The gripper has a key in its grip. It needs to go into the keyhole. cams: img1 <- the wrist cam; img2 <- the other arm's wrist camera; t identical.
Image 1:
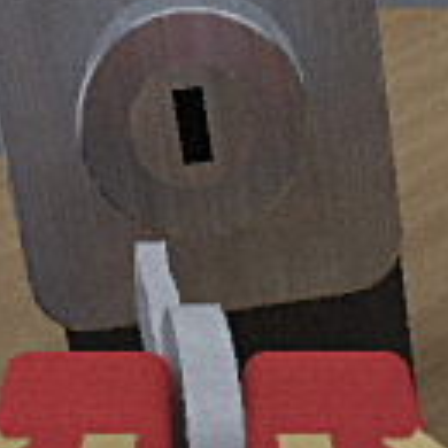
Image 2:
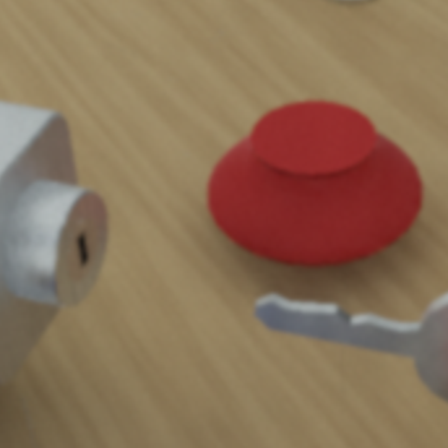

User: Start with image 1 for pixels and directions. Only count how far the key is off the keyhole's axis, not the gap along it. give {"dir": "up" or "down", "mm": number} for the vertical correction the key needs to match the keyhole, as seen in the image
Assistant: {"dir": "up", "mm": 2.0}
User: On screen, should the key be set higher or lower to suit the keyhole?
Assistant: higher
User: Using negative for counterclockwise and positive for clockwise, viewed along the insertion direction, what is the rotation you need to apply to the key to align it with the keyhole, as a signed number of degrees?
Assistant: -9°
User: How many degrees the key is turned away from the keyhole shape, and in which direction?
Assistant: 9° clockwise
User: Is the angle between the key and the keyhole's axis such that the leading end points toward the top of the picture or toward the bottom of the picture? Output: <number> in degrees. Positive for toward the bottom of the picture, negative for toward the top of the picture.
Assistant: -3
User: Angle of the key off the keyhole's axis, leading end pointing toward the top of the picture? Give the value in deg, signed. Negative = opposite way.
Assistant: 3
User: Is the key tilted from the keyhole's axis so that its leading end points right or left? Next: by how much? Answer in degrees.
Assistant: 6° left
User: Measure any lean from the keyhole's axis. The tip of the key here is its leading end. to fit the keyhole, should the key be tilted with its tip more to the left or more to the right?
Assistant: right
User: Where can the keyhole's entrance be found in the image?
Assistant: (192, 125)
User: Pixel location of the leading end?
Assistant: (148, 263)
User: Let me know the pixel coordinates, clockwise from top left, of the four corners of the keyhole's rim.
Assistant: (171, 90), (201, 85), (213, 160), (184, 165)
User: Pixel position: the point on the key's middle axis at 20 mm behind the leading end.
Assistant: (169, 359)
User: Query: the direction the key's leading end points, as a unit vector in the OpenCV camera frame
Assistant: [-0.11, -0.49, 0.86]
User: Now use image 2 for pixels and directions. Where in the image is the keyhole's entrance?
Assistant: (82, 249)
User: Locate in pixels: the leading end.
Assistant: (256, 307)
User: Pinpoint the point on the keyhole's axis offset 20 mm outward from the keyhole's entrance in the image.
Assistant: (175, 269)
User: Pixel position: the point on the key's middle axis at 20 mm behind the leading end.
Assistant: (361, 328)
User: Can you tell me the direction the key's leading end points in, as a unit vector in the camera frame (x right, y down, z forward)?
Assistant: [-0.97, -0.17, 0.19]
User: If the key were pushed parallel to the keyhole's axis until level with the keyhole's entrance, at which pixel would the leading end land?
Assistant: (74, 267)
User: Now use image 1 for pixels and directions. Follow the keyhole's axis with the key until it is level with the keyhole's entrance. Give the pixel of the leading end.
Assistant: (156, 145)
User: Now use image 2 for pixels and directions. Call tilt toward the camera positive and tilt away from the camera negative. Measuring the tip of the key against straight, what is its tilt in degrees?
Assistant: +7°
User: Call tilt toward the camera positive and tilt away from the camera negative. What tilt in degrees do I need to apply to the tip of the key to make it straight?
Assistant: -7°
